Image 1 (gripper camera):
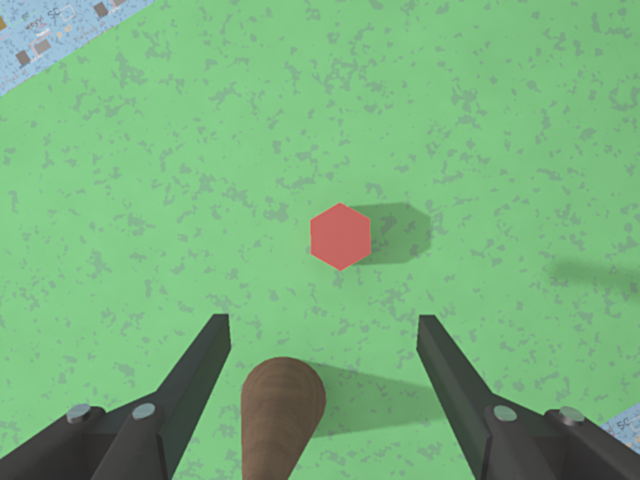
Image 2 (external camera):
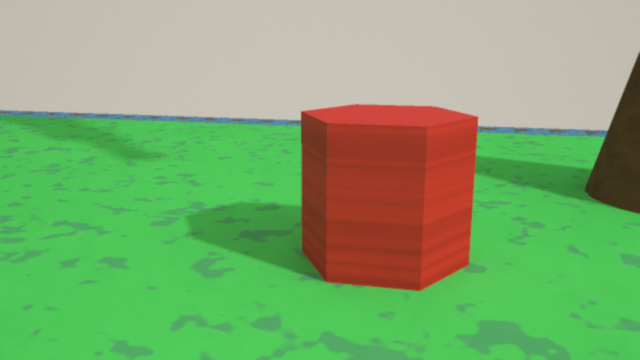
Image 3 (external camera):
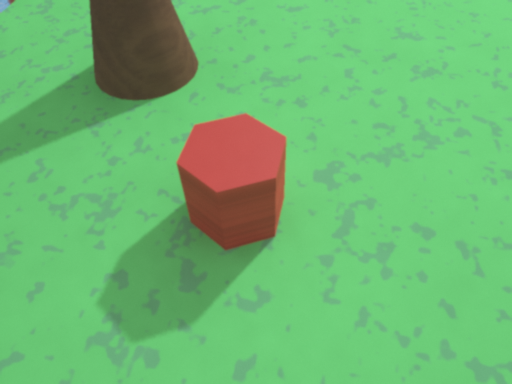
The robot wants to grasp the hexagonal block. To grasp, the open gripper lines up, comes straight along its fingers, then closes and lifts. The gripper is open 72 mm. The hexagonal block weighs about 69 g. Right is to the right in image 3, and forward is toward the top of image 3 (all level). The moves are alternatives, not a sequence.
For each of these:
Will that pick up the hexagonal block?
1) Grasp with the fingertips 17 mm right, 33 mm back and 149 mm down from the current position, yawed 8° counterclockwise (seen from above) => Yes
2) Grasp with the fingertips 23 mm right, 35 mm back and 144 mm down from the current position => Yes
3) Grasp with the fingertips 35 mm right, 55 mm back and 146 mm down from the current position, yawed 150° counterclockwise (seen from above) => No
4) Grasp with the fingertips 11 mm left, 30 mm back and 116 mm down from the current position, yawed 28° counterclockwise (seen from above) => No
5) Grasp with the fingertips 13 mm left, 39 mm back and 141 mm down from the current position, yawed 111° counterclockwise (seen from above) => No
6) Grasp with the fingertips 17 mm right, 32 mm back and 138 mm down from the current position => Yes
